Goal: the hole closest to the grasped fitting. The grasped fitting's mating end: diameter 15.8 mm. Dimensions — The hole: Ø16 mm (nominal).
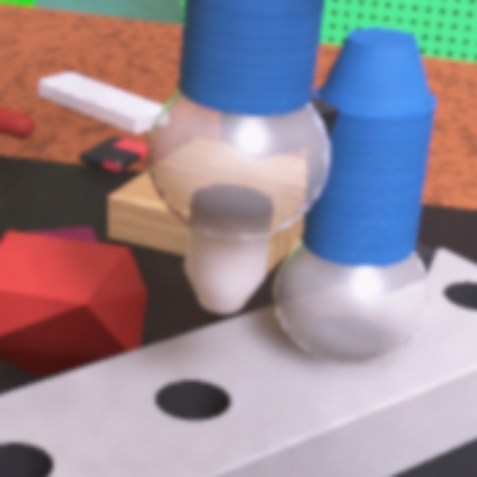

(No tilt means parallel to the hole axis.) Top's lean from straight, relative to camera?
2° toward the camera.

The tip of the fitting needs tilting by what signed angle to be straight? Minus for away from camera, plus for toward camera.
+2°

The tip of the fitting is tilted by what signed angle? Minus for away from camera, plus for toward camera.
-2°

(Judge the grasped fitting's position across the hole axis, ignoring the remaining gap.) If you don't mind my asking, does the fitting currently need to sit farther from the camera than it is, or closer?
closer

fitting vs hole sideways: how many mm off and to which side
4.8 mm, right

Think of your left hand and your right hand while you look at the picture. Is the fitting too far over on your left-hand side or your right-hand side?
It's too far over on the right-hand side.

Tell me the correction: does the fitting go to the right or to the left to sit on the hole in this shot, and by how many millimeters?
To the left, 4.8 millimeters

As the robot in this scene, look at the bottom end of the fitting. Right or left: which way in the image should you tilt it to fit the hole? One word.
right

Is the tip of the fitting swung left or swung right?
It's swung left.

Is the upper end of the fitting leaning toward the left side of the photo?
No
